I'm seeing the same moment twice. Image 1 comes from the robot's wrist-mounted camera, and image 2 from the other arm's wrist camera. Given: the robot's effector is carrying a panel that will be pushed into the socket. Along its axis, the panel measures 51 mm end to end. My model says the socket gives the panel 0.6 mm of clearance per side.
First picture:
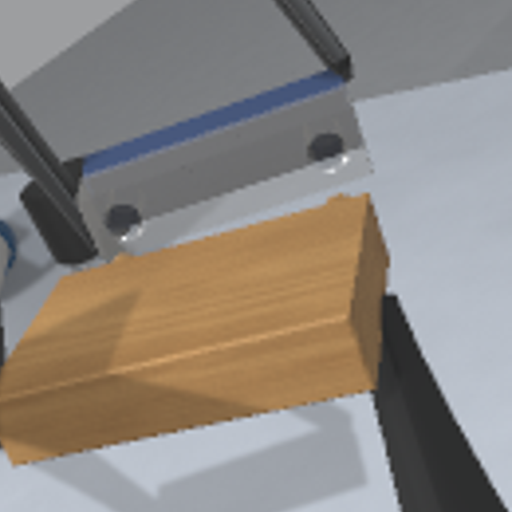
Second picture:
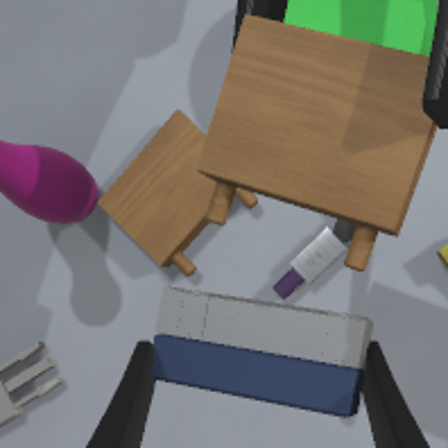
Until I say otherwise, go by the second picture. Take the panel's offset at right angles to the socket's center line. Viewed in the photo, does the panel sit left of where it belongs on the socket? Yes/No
No
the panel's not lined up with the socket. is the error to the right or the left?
to the right
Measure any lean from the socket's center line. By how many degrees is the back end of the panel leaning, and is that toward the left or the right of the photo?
9°, toward the right.
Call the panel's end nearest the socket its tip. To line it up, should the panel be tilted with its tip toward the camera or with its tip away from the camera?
Tilt it 8° with its tip toward the camera.
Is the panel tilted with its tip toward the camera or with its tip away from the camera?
It's tilted 8° with its tip away from the camera.
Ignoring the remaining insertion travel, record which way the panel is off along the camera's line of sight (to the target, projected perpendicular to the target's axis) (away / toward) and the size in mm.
Away, 2 mm
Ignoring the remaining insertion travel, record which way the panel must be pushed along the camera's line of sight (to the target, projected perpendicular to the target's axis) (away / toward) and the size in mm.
Toward, 2 mm
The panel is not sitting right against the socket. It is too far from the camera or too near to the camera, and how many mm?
Too far from the camera, by 2 mm.
